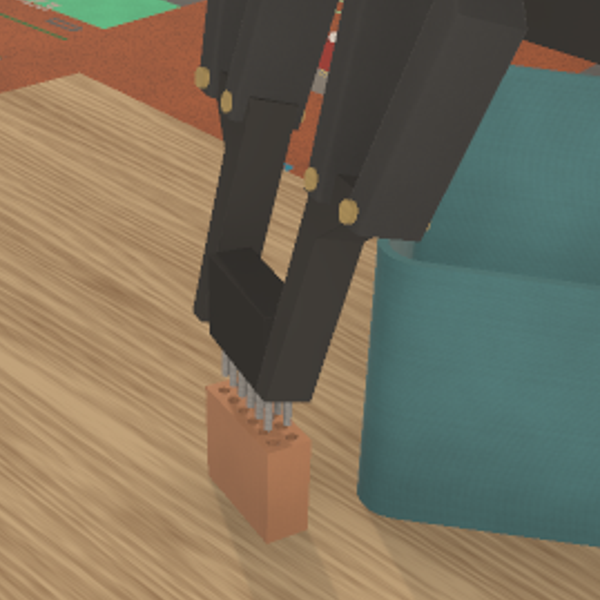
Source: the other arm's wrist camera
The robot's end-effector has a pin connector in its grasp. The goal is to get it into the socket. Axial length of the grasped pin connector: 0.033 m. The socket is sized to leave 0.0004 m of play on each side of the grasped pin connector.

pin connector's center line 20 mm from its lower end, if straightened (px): [256, 328]
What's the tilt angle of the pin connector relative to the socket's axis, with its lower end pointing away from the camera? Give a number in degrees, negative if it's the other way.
0
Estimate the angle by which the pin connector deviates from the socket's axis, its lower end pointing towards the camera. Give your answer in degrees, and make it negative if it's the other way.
0
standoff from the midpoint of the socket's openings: 0.0035 m
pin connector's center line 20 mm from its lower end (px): [256, 328]
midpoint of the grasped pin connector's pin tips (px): [255, 398]
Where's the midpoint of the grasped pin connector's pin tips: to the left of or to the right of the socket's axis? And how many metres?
left, 0.0004 m
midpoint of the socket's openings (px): [257, 412]
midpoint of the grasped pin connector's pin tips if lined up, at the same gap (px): [257, 400]
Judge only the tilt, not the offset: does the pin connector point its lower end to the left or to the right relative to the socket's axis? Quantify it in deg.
left, 1 degree
